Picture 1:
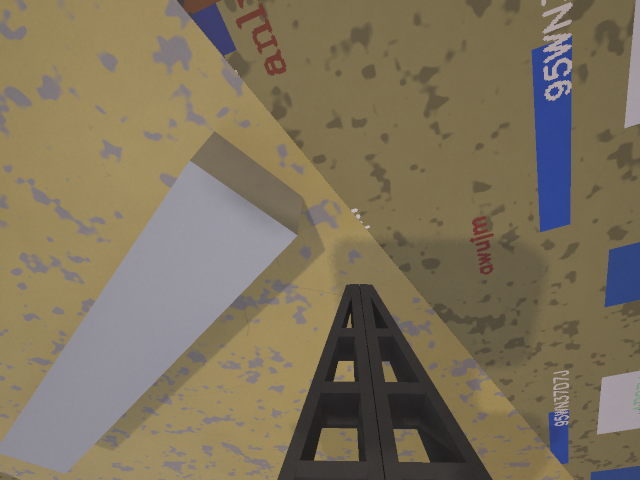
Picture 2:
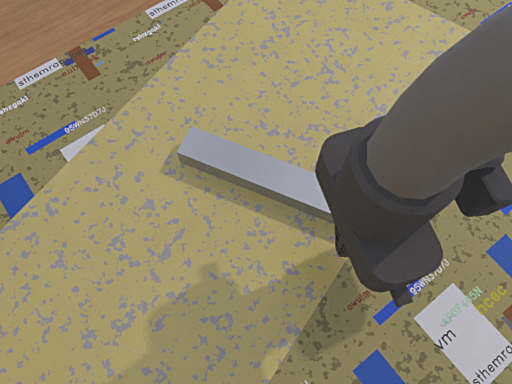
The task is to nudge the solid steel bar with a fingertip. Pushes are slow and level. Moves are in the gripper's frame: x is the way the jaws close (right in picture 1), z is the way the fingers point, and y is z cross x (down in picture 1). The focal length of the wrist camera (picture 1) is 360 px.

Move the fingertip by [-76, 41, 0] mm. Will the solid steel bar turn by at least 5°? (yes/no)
no

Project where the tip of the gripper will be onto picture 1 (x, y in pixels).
[142, 374]
